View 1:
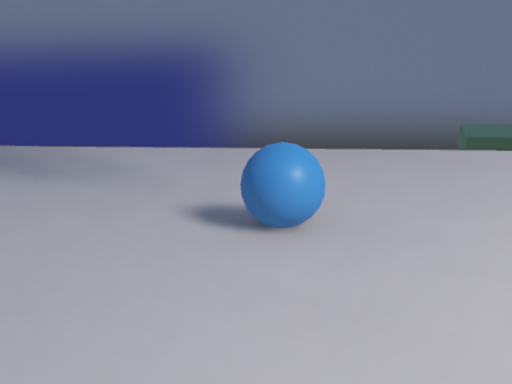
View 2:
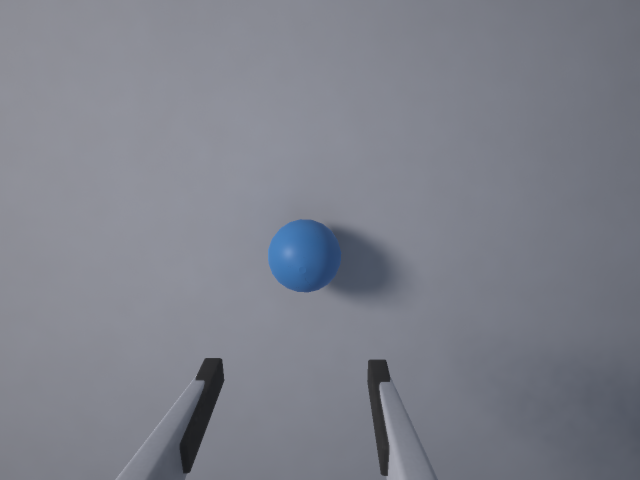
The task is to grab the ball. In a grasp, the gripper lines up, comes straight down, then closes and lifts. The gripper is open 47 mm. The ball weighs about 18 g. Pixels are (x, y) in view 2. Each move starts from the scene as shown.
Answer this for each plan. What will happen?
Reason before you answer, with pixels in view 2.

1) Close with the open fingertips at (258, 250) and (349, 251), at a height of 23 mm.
Way in: clear.
The fingers overlap it by 15 mm from their tips.
Width at the pads: 36 mm
Once gripped, the pads press on it about 10° from head-on.
Weight: about 18 g
Center of mass: (304, 255), 4 mm horizontally from the middle of where it's gripped
The pads can hold that.
Answer: It's held firmly, and lifts cleanly.

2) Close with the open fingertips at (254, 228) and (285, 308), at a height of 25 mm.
Way in: clear.
The fingers overlap it by 6 mm from their tips.
They meet a corner or a slope.
That's too steep for friction to hold.
Answer: It slips out as the fingers close.
